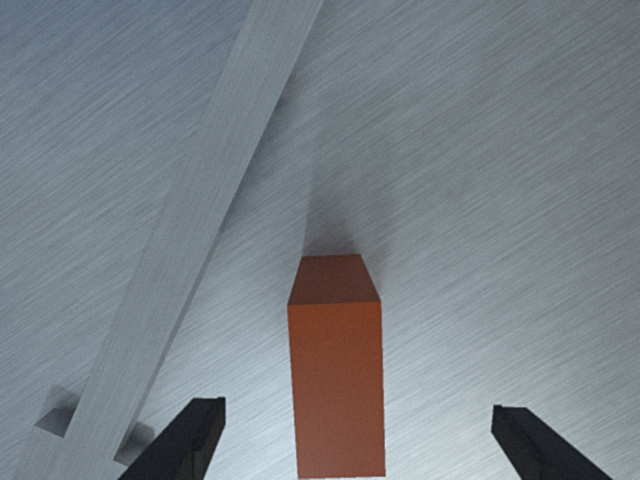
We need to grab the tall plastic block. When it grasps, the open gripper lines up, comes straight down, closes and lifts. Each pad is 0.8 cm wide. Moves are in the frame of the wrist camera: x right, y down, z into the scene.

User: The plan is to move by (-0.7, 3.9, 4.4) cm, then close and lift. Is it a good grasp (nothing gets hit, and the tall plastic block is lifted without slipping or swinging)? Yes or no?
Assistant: No
